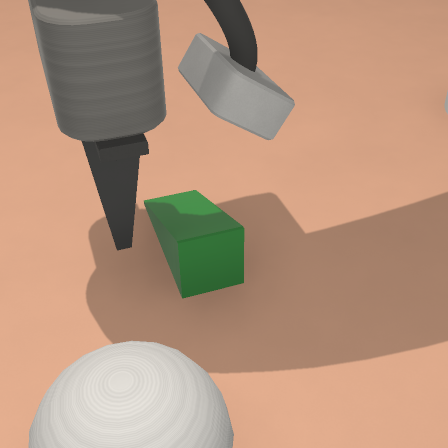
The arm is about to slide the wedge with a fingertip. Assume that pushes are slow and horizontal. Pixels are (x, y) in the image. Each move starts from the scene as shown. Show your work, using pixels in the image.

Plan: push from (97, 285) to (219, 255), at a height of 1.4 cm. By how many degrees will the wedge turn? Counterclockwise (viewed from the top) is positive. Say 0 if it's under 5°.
Center of mass: (195, 236)
Looking along the push, its line passes 2.1 cm right of the center of mass.
Pushing on the right turns it counterclockwise.
Answer: 30

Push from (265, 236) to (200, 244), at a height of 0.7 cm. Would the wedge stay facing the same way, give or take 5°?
Center of mass: (195, 236)
The line of the push goes through the center of mass.
That leaves almost no lever to turn it.
Answer: Yes

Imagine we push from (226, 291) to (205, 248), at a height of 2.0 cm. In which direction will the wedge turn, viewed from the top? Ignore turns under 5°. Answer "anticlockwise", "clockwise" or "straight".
Center of mass: (195, 236)
The line of the push goes through the center of mass.
That leaves almost no lever to turn it.
Answer: straight

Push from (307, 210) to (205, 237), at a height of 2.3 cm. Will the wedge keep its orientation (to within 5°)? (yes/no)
Center of mass: (195, 236)
Looking along the push, its line passes 1.4 cm left of the center of mass.
Pushing on the left turns it clockwise.
Answer: no
